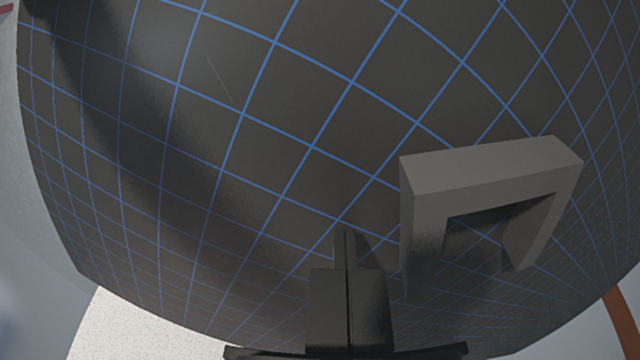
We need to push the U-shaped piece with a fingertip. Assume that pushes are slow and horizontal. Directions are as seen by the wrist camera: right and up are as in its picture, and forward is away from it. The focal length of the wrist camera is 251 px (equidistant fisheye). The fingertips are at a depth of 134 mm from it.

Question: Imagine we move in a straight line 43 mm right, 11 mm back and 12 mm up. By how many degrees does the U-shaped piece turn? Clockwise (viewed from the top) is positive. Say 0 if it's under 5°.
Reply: 0
